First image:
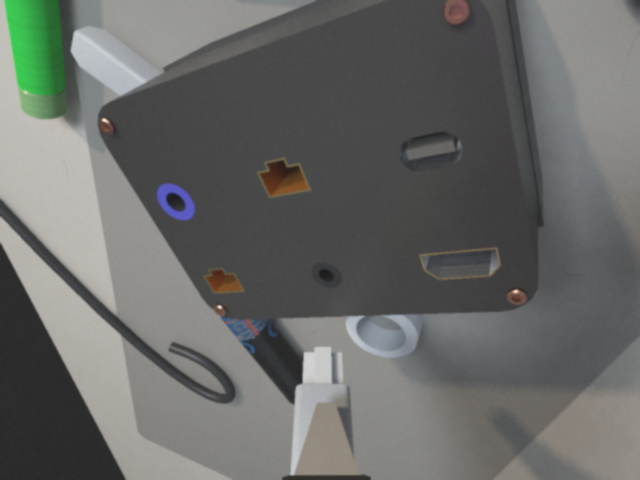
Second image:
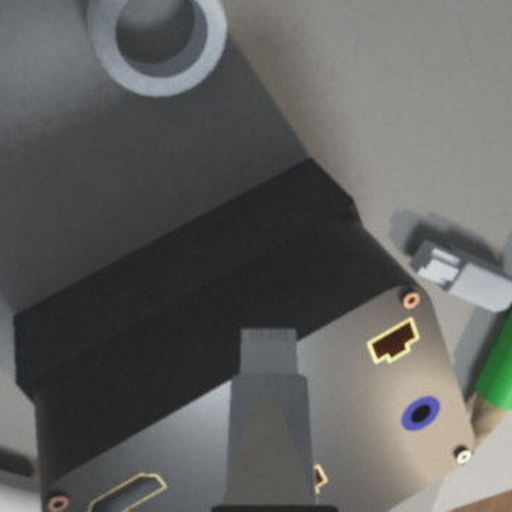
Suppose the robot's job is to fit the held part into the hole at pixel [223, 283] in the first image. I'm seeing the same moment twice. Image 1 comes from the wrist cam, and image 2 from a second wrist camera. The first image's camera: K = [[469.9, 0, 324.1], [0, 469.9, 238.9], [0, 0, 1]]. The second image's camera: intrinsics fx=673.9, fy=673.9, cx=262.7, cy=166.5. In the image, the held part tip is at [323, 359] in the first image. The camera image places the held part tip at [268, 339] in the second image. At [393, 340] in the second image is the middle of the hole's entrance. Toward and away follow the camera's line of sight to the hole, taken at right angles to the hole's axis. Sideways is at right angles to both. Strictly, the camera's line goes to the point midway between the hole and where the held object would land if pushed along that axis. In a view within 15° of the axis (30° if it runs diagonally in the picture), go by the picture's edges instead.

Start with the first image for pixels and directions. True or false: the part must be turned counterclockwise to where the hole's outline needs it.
True
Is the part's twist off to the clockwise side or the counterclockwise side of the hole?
clockwise
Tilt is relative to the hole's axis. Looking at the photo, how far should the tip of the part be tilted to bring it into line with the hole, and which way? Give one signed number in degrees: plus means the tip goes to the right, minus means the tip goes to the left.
15°
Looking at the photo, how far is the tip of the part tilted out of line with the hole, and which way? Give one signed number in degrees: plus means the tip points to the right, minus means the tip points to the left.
-15°
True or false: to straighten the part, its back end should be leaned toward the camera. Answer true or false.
false
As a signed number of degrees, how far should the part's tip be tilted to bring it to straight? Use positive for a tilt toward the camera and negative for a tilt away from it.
+14°
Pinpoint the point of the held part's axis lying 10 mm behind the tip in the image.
[323, 384]
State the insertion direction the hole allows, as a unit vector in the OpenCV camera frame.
[0.33, -0.58, 0.74]
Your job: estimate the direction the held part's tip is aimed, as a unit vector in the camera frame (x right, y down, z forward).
[0.00, -0.53, 0.85]
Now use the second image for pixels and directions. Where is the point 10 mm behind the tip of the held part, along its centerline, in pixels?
[269, 375]
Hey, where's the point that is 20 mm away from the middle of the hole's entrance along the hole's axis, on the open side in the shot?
[437, 395]
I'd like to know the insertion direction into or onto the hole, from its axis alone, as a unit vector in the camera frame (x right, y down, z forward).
[-0.34, -0.41, 0.85]
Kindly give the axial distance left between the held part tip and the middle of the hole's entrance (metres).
0.006 m
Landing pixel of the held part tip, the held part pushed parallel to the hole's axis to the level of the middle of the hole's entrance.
[258, 321]
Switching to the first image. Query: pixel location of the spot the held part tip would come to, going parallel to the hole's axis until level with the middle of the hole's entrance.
[329, 344]
